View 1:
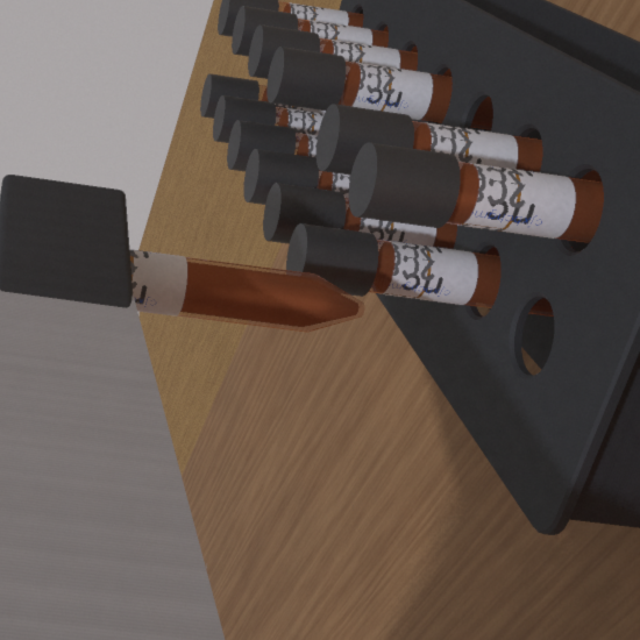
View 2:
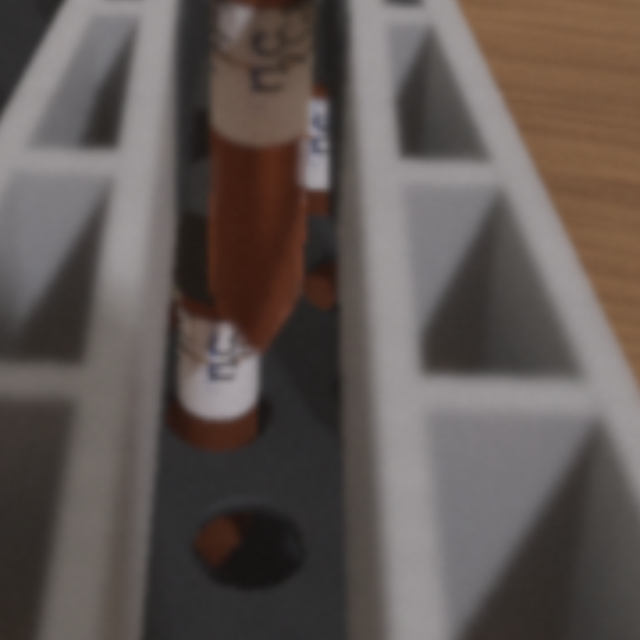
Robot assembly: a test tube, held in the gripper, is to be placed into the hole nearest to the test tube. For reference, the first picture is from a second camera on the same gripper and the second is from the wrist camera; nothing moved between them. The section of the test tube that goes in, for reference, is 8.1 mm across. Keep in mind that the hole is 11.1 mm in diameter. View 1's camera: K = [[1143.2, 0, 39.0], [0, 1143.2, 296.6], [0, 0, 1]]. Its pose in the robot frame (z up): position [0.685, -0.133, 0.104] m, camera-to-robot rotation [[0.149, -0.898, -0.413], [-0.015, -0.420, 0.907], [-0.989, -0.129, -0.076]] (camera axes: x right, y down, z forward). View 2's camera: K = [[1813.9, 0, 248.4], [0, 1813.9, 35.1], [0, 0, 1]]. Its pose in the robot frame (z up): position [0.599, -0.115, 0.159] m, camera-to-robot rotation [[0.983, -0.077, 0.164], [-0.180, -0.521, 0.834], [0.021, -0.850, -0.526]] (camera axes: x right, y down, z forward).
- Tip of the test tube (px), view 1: (362, 309)
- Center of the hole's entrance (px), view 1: (530, 335)
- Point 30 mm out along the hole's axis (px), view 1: (320, 307)
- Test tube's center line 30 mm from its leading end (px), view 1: (147, 282)
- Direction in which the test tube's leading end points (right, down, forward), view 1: [0.99, 0.12, 0.08]
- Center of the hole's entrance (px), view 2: (249, 542)
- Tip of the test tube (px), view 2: (253, 348)
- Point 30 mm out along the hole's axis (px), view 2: (256, 303)
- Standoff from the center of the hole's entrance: 23.8 mm
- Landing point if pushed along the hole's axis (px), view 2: (247, 534)
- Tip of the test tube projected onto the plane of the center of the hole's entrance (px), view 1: (527, 331)
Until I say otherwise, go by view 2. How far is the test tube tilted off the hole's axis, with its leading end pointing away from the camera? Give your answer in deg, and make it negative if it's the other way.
0
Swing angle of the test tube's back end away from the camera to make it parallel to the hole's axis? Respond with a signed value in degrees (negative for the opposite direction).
0
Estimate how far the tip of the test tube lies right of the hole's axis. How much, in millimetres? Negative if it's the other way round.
-0.2
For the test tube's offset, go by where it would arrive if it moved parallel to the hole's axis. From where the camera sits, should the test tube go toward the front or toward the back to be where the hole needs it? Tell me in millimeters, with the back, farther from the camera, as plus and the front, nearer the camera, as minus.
-1.0 mm
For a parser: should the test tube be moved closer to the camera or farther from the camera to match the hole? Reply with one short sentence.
It should be moved closer to the camera.
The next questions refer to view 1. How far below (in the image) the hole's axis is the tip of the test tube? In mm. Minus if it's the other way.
-0.5
